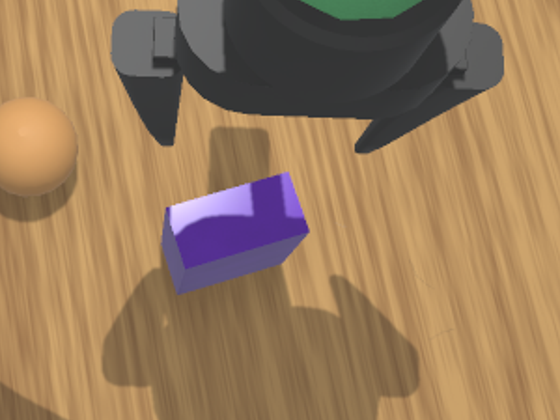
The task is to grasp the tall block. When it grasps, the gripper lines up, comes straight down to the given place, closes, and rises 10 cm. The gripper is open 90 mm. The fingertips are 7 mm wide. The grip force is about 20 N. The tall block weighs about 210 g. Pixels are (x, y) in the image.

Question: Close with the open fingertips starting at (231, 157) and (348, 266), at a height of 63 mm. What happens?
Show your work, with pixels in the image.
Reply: Way in: clear.
The fingers overlap it by 36 mm from their tips.
They meet a corner or a slope.
That's too steep for friction to hold.
Answer: It slips out as the fingers close.
